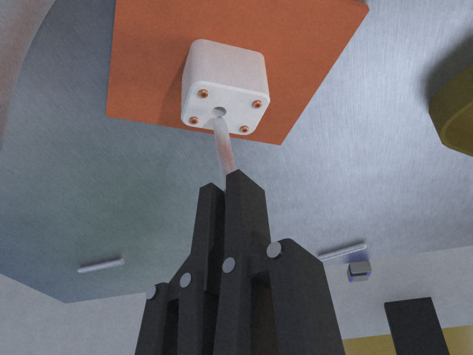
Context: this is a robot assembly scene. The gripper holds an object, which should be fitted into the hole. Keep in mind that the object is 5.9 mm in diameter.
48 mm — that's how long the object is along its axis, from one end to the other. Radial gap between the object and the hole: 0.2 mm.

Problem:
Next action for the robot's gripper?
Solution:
Swing the object's back end 5° to the left and 4° further from the camera, pivoting on its tip. Then guide it straight in.

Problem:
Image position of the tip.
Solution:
(219, 119)

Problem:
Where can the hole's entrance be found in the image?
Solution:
(219, 111)

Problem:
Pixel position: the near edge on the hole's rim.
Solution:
(218, 106)

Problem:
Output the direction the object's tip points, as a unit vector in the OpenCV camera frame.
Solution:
[-0.15, -0.78, 0.61]

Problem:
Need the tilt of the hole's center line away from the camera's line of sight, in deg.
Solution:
47°

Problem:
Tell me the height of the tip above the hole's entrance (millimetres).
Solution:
4.2 mm

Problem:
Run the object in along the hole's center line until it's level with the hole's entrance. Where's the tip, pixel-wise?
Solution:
(218, 112)

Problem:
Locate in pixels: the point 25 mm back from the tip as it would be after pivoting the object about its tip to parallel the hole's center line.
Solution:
(221, 168)
